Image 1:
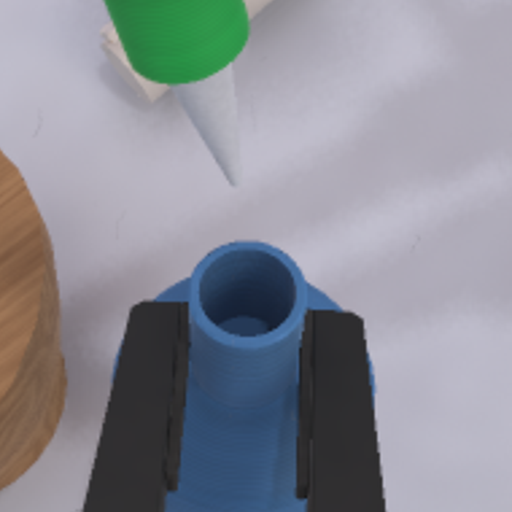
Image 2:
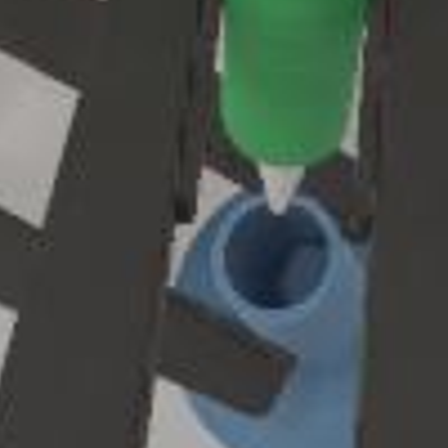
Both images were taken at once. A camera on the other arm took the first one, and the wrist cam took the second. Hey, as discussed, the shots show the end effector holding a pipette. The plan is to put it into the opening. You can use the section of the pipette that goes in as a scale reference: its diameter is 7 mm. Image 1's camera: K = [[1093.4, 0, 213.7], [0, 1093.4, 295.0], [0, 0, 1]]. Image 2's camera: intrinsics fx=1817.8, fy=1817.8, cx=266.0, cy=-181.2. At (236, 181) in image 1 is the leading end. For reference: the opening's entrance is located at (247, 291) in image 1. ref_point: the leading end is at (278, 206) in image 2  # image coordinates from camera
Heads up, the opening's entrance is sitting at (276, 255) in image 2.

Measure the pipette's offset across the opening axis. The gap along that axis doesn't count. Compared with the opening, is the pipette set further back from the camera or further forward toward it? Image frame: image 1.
Further back
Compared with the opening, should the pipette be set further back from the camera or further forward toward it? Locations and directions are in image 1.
Further forward
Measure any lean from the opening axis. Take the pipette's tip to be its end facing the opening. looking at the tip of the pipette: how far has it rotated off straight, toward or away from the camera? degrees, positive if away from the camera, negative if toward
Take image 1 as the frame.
-7°
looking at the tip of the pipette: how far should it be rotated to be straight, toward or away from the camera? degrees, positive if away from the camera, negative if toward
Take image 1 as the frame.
+7°
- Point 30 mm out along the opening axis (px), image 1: (254, 148)
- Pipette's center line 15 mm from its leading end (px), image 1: (202, 79)
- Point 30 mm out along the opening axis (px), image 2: (217, 174)
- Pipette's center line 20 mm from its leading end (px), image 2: (286, 110)
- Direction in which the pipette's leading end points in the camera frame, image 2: [-0.03, 0.58, 0.81]
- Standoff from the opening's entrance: 19 mm
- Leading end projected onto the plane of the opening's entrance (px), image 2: (310, 254)
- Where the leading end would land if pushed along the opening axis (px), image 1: (234, 266)
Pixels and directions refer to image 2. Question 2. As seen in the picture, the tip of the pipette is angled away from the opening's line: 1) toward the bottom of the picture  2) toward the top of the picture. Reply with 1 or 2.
1
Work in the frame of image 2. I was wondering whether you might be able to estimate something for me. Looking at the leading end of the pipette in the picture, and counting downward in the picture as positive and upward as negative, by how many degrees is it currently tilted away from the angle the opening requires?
+8°
